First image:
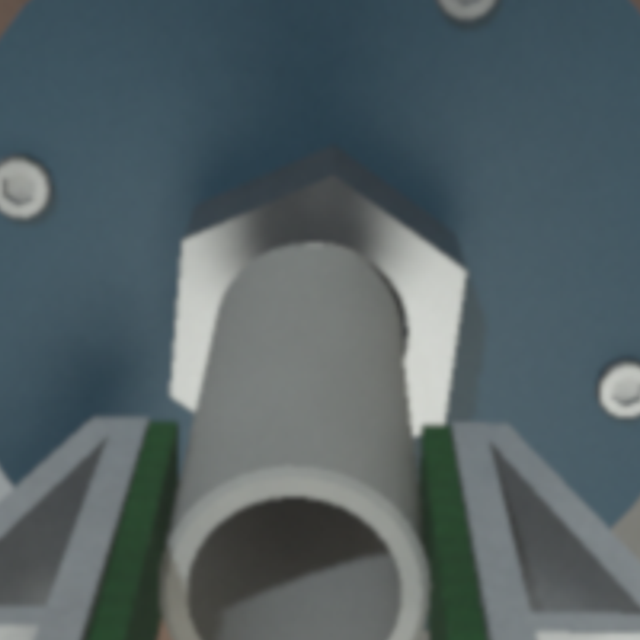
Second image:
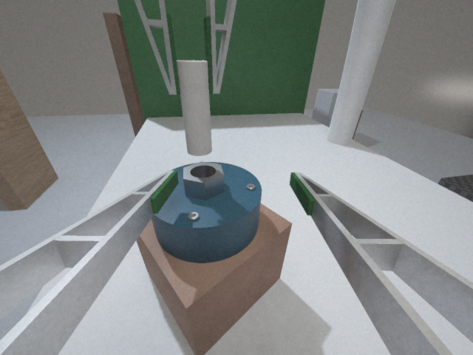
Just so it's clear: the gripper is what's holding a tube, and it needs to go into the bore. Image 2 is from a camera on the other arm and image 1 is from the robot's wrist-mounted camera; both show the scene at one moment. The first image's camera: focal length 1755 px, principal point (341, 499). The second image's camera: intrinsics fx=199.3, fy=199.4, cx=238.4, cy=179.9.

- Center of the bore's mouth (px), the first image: (316, 334)
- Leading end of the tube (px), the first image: (307, 335)
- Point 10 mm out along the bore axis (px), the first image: (314, 369)
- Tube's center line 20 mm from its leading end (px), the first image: (303, 417)
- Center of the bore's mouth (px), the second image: (203, 171)
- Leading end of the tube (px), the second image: (199, 150)
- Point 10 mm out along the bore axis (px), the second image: (202, 157)
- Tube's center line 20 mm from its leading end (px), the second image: (197, 119)
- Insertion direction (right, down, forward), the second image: [-0.02, 0.85, 0.53]
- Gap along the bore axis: 13 mm
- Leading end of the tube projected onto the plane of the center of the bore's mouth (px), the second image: (201, 168)
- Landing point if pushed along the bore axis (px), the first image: (310, 292)

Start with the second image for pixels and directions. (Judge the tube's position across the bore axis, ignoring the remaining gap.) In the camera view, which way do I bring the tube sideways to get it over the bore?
To the right

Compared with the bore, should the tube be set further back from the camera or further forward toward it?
Further forward

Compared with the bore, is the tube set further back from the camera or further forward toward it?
Further back
